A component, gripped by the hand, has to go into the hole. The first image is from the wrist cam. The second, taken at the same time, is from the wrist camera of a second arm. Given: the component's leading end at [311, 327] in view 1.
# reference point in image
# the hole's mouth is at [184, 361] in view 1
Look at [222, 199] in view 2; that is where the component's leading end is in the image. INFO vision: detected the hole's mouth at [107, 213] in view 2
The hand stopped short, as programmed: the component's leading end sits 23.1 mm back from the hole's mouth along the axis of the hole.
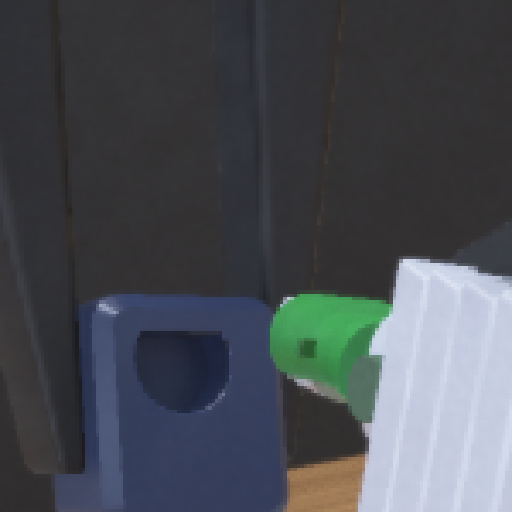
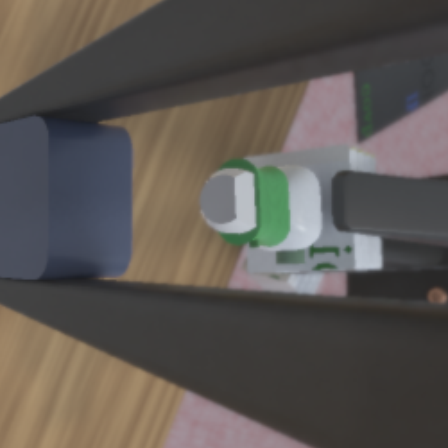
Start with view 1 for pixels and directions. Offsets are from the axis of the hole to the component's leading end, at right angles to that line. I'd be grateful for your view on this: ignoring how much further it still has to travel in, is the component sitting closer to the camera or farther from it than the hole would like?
farther

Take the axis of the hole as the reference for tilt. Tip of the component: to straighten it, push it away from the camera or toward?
Toward

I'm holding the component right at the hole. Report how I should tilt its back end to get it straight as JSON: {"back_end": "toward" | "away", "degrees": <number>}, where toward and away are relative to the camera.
{"back_end": "away", "degrees": 5}

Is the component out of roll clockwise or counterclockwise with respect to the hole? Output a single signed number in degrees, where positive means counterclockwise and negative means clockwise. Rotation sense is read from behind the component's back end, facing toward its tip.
-4

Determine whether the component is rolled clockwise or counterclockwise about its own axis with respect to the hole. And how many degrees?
clockwise, 4 degrees

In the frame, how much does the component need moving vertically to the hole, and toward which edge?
0.8 mm, toward the bottom edge

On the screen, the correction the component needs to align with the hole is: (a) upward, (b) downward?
(b) downward

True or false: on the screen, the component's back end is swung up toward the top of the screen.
False
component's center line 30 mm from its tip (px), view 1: [482, 400]
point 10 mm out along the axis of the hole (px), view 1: [225, 353]
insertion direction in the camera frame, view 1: [-0.61, -0.01, 0.79]
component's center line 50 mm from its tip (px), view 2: [325, 215]
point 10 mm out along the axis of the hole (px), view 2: [157, 214]
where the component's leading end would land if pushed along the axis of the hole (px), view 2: [113, 193]
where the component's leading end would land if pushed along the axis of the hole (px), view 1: [208, 348]

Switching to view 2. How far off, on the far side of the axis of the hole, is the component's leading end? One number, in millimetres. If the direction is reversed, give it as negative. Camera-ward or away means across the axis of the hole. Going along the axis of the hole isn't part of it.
-1.2

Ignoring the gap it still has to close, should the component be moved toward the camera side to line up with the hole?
No

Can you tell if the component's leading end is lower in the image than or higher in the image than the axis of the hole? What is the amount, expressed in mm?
higher, 3.0 mm

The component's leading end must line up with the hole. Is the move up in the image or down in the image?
down
